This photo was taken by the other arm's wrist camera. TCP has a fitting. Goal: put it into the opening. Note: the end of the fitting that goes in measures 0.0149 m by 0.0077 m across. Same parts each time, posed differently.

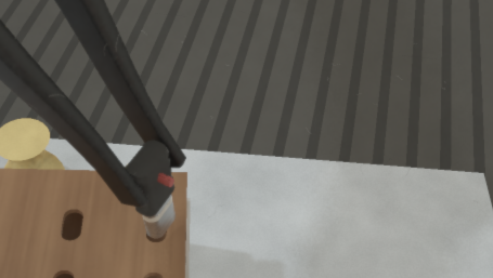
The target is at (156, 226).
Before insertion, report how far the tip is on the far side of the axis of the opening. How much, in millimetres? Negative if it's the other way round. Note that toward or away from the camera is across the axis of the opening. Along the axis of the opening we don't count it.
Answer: -4.8
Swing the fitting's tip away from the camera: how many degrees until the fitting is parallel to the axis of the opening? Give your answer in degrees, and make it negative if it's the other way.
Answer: -1
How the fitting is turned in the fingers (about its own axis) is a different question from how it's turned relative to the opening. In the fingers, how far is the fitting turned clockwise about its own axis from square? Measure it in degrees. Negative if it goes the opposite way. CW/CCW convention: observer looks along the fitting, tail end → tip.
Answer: -5
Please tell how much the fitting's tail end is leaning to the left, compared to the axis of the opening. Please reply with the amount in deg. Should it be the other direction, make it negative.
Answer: 5
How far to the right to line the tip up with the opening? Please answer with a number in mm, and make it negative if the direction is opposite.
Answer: -1.9
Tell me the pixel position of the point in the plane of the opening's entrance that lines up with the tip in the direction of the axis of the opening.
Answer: (161, 235)

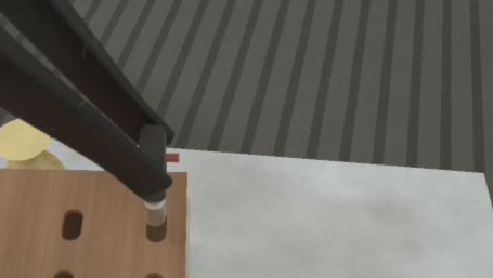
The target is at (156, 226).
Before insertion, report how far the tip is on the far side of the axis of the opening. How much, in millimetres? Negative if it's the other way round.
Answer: 0.0
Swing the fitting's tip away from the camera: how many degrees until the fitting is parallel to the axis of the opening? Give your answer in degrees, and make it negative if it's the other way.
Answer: 0
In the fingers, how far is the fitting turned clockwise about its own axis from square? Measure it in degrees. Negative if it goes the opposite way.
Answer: 0
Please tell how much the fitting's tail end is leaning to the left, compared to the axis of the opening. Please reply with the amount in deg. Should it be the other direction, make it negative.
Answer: 0
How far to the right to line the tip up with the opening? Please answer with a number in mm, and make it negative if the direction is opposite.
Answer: 0.0
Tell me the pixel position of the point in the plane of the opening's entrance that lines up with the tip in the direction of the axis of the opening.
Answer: (156, 226)

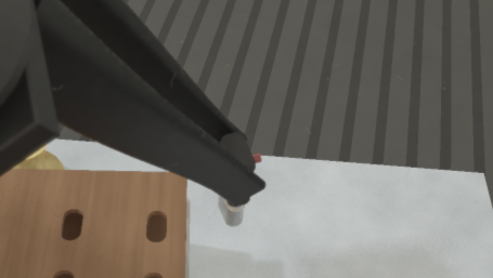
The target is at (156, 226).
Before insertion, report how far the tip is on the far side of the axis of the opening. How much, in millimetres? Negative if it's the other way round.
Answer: 6.1
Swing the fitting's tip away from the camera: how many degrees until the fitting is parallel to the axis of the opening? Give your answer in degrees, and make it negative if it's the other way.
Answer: -3
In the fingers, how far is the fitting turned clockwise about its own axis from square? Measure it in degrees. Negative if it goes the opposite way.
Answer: -3
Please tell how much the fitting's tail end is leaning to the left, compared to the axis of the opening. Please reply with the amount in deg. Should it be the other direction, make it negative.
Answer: 0
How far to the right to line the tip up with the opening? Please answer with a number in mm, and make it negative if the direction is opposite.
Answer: -30.8
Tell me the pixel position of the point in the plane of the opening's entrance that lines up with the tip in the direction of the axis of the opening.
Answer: (229, 216)

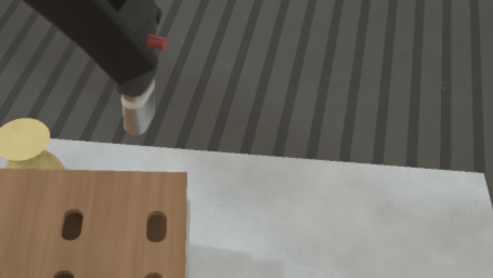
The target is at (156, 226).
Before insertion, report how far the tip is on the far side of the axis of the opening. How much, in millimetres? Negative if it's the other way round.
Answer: 2.4
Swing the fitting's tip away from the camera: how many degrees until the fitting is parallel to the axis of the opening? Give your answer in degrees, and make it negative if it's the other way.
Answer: 1
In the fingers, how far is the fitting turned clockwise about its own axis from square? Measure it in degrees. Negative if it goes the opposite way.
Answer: 19
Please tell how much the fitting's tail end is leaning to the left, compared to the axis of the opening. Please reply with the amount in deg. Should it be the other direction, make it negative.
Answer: -1
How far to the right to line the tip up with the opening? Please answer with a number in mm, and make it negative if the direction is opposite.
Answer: 3.7
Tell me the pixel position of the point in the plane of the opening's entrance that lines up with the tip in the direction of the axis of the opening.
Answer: (147, 222)

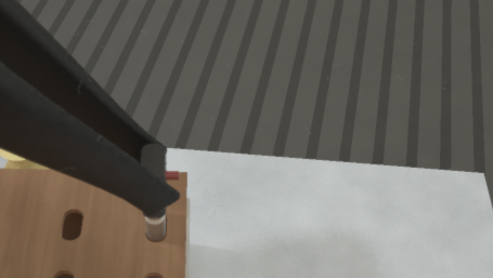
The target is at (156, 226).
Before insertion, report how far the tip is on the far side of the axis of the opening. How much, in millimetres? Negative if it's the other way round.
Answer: 0.2
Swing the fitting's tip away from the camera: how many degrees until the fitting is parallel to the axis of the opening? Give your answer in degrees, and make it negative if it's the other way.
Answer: 0
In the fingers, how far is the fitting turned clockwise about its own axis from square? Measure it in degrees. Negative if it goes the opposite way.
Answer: 15
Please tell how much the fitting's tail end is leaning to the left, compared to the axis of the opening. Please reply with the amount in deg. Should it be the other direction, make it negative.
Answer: 0
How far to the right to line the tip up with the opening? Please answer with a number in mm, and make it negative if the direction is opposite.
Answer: 0.1
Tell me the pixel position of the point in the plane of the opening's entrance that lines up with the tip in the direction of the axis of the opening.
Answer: (156, 226)
